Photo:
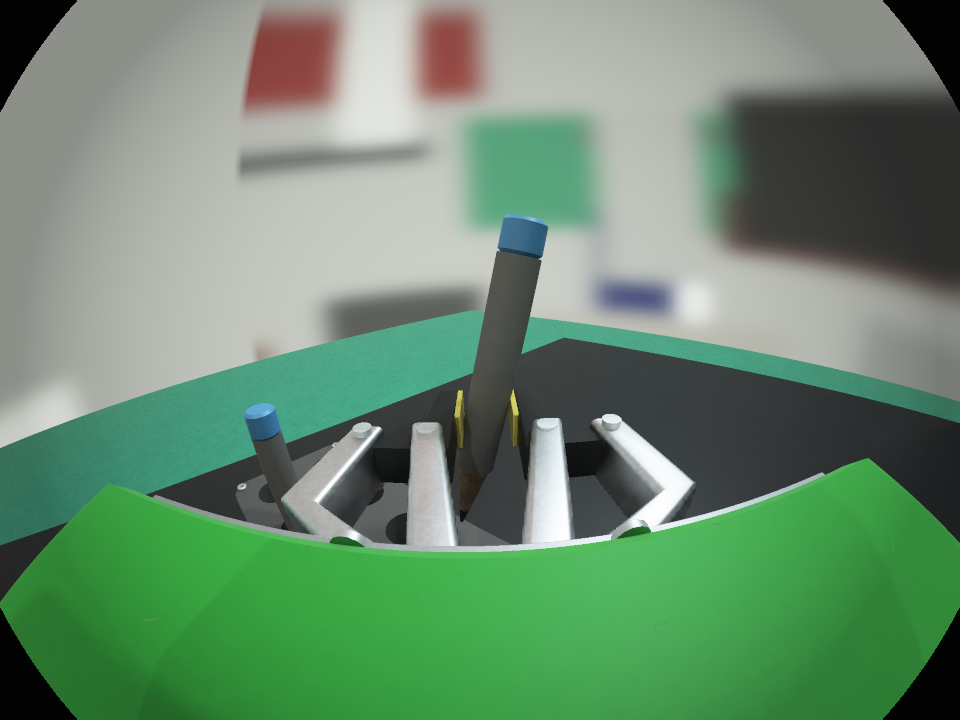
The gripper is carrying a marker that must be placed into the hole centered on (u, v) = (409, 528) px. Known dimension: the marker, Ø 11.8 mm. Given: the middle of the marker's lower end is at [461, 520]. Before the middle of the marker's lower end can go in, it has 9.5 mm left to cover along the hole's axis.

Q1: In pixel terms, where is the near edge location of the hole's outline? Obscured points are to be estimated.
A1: [411, 546]

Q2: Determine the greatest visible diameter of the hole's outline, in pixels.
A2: 49 px

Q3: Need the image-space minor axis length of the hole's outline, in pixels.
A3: 34 px

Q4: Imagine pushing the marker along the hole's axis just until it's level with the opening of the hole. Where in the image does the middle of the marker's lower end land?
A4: [463, 538]

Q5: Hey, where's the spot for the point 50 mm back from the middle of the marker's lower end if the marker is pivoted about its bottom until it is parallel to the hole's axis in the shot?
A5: [449, 389]

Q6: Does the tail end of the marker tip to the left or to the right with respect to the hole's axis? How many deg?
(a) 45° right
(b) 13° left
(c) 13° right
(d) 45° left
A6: c

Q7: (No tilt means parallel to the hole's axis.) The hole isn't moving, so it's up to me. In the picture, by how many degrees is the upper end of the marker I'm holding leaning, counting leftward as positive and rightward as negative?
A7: -13°

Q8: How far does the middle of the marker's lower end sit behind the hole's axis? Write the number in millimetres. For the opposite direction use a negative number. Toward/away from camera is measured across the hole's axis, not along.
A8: -9.6

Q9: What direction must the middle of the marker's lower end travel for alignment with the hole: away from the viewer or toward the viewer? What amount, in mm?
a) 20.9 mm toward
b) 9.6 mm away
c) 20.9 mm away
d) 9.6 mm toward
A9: b

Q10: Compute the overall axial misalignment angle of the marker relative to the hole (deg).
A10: 13°
